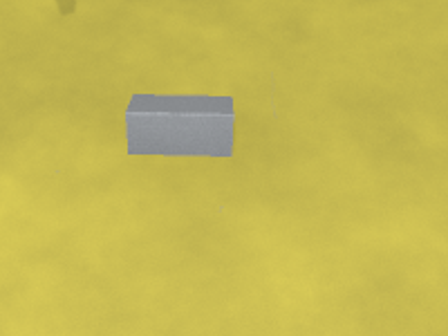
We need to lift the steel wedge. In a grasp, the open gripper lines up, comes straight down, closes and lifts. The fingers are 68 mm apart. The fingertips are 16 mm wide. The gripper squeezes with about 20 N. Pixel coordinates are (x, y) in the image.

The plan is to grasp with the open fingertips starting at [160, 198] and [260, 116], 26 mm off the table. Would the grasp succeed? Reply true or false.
false
